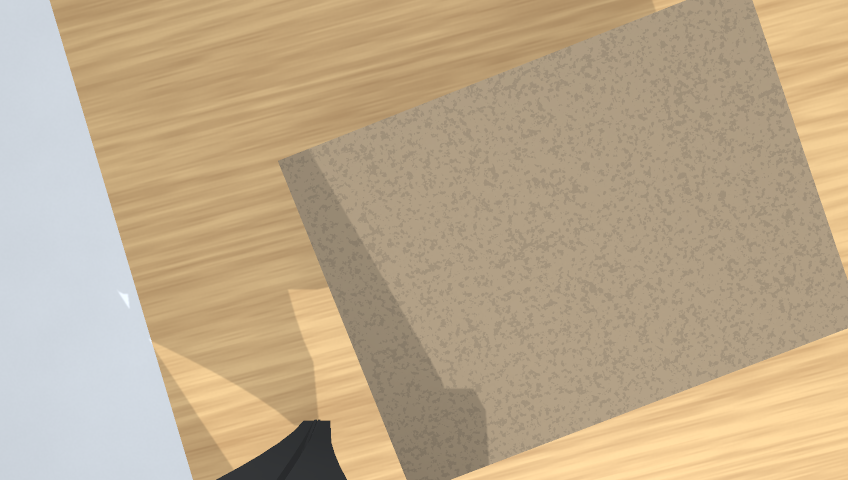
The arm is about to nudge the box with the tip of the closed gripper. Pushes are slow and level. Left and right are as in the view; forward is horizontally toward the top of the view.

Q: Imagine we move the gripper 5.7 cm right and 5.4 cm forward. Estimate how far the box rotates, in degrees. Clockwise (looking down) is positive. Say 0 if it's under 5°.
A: 0

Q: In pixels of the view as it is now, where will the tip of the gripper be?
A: [522, 255]
